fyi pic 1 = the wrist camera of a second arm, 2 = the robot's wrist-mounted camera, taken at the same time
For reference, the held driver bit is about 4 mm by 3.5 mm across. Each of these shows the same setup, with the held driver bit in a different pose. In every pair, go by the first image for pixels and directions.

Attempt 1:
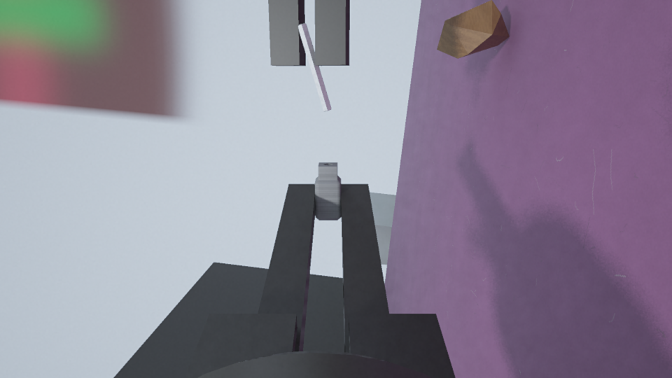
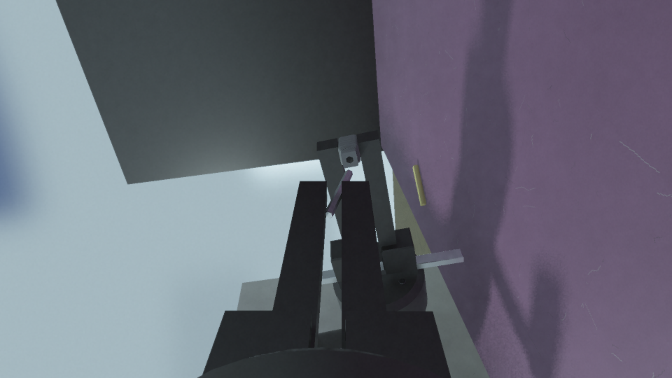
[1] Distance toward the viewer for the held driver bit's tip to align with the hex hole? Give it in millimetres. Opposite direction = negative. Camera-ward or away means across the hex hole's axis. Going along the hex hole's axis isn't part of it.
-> 2.8

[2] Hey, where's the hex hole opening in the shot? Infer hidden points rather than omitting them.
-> (328, 164)

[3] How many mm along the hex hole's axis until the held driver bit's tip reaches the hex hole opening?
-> 22.8 mm

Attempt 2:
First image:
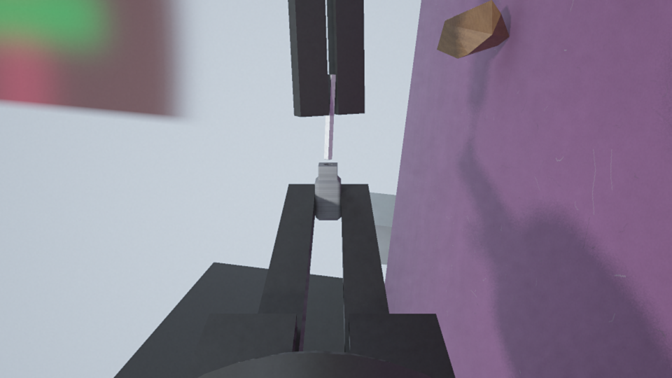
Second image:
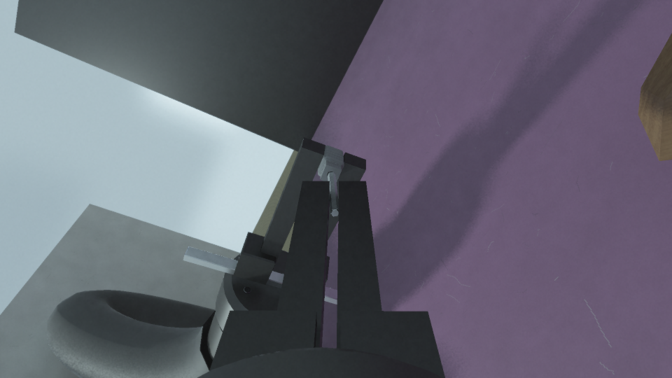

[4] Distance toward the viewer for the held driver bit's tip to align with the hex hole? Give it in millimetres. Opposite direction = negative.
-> 1.0

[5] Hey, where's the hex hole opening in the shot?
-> (328, 164)

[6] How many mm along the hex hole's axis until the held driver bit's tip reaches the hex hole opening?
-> 2.1 mm

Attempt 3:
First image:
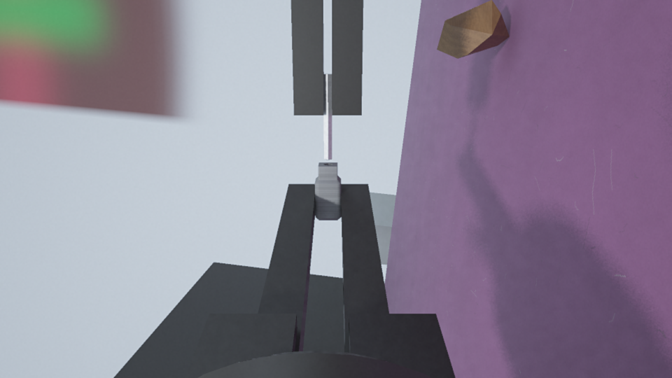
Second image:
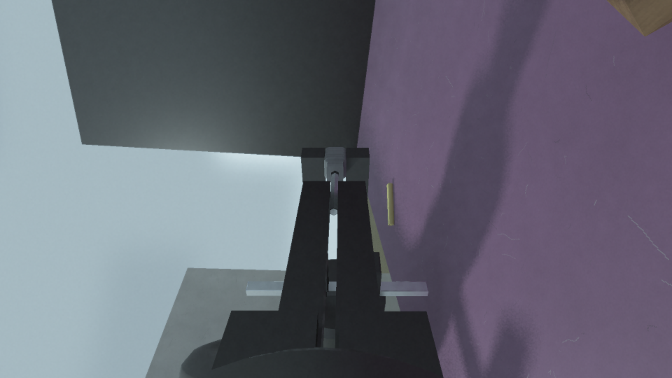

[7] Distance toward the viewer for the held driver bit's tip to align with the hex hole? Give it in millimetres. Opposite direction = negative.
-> 0.0

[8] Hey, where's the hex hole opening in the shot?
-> (328, 164)

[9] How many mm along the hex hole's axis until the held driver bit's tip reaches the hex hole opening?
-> 2.3 mm
